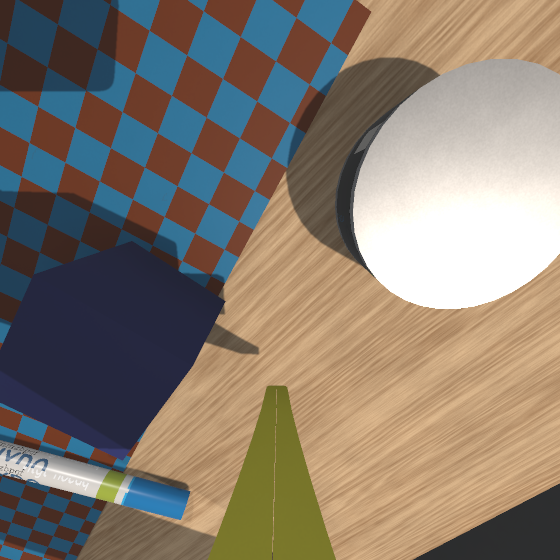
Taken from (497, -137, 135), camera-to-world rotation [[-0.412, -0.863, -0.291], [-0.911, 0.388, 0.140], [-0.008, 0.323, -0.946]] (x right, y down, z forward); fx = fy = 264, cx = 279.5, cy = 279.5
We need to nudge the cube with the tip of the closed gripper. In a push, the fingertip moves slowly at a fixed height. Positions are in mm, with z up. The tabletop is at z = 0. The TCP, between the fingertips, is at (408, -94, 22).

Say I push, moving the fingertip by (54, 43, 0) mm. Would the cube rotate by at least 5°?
No

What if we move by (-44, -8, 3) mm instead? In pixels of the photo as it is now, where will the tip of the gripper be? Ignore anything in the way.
(322, 445)

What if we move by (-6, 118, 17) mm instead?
(79, 492)

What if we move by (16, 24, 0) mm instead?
(222, 379)

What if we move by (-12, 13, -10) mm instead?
(265, 398)

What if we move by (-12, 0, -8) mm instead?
(285, 394)

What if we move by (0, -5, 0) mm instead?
(286, 385)

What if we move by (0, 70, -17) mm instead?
(175, 406)

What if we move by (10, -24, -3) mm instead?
(310, 354)
